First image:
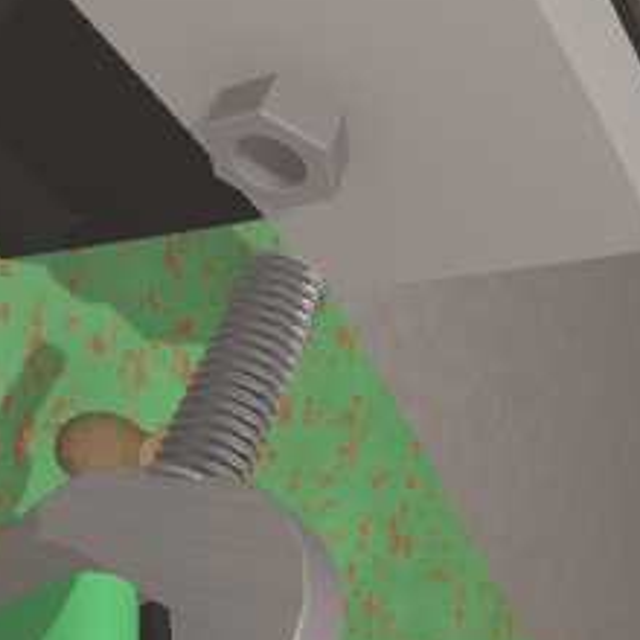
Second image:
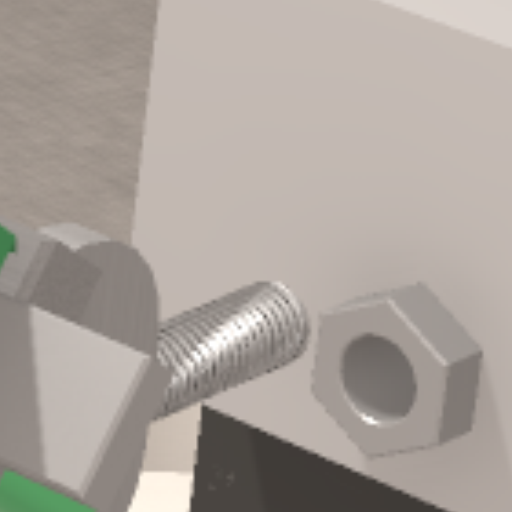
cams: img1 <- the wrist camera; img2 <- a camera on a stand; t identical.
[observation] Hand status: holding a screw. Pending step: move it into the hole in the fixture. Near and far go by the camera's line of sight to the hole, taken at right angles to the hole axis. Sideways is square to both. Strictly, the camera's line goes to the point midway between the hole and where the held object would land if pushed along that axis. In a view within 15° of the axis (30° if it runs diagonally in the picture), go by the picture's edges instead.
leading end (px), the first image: (287, 273)
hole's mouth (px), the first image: (268, 164)
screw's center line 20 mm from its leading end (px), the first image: (219, 427)
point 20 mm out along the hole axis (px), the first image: (212, 283)
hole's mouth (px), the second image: (376, 379)
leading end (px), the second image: (276, 321)
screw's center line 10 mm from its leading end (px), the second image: (222, 343)
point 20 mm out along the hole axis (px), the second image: (273, 425)
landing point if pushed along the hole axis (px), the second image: (383, 276)
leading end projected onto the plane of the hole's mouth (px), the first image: (340, 142)
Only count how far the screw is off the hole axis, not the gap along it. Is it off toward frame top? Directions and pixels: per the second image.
Yes
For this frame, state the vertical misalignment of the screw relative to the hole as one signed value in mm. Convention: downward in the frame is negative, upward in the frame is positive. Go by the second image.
+11 mm
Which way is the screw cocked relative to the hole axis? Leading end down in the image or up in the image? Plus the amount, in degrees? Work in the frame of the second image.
0 degrees
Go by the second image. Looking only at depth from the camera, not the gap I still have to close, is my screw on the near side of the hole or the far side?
It's on the near side.
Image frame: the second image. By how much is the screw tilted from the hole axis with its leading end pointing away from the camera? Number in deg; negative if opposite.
0
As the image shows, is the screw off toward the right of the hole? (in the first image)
Yes
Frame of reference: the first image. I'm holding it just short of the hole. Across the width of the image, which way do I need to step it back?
To the left.
